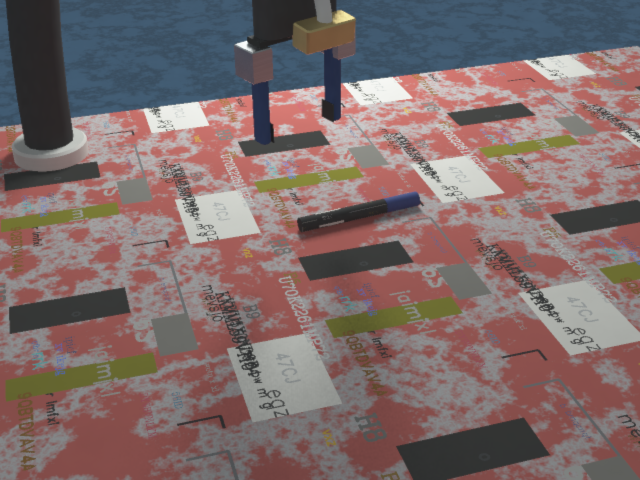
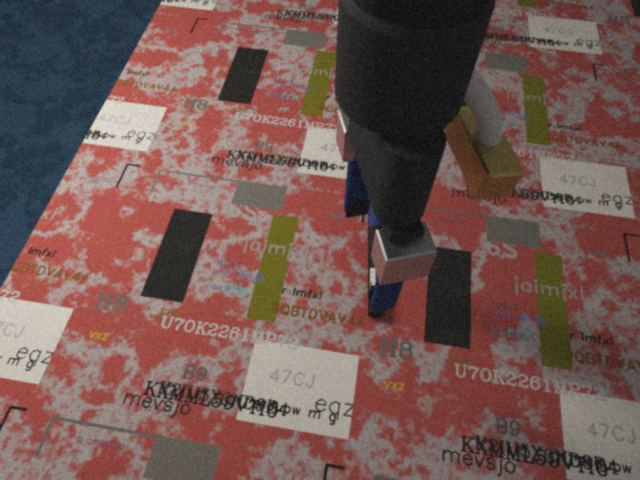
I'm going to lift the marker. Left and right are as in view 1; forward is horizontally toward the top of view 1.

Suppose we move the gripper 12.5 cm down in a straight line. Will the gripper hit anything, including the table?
Yes
